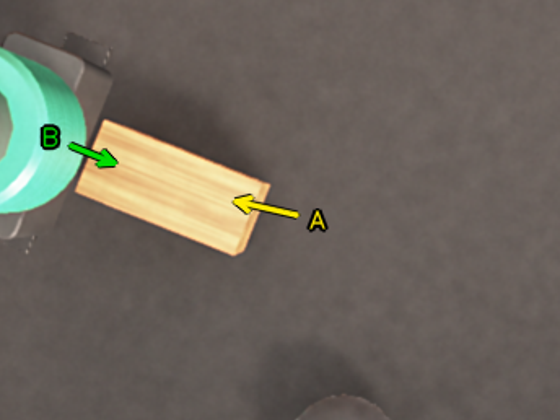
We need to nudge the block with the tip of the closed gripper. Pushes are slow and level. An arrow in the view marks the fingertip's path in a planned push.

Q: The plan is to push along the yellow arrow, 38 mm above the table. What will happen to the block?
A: It slides along with almost no turn.
